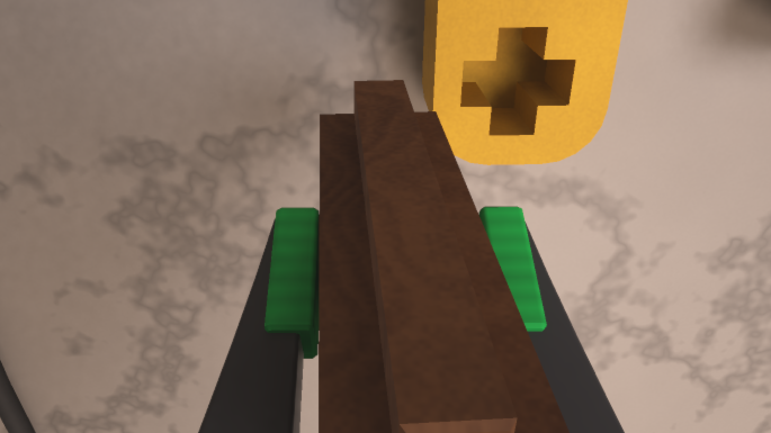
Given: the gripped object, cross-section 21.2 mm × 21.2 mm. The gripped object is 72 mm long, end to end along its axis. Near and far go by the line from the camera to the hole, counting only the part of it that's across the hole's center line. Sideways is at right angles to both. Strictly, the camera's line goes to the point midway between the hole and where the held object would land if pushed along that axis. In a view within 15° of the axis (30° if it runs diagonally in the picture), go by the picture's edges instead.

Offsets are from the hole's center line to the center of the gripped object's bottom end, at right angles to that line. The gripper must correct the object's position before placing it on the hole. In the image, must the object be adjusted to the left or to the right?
To the right

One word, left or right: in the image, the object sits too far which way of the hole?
left

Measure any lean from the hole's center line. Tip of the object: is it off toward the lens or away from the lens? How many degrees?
Toward the lens, 5°

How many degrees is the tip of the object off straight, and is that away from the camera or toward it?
5°, toward the camera
